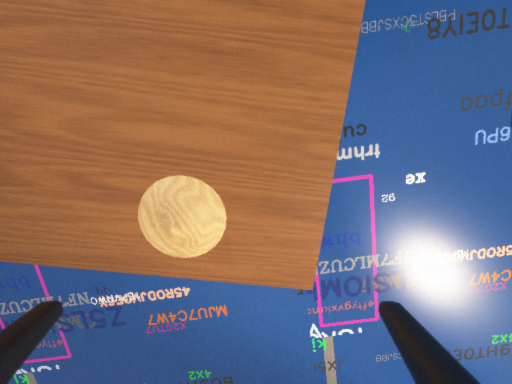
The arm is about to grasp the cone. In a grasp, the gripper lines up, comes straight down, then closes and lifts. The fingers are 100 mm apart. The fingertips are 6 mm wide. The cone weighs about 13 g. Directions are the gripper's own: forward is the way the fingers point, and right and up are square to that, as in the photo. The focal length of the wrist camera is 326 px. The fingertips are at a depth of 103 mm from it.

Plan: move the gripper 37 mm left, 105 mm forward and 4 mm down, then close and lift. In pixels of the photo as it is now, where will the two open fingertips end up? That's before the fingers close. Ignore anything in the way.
[99, 207] and [258, 208]

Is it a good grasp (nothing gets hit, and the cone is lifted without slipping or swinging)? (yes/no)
no
